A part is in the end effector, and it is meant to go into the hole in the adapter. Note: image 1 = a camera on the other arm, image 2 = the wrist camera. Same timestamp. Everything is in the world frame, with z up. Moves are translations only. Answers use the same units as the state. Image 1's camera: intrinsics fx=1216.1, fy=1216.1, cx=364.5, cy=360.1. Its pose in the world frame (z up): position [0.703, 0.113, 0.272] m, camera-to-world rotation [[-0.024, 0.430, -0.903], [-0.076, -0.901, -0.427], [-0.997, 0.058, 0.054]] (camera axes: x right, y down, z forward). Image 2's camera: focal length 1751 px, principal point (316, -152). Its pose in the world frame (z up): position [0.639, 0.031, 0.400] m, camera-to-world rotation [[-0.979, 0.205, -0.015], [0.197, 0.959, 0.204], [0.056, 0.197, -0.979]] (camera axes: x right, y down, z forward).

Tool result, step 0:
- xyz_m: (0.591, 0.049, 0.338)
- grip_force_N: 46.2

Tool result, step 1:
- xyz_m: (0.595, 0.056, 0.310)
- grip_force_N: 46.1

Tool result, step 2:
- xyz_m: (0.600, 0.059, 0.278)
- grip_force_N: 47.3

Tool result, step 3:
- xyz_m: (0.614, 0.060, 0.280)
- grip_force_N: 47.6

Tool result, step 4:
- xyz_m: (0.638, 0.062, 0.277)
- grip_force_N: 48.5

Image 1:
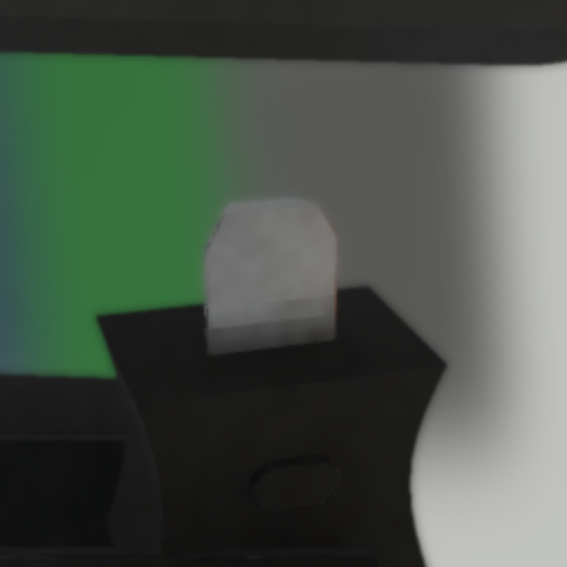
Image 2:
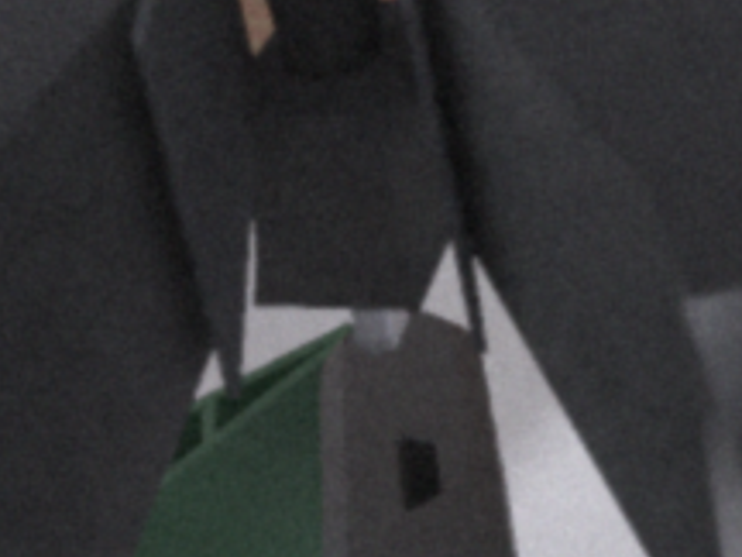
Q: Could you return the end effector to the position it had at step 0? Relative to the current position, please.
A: (-0.047, -0.013, 0.061)
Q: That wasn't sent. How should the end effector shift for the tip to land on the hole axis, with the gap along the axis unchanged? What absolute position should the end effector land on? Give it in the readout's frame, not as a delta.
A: (0.638, 0.062, 0.281)
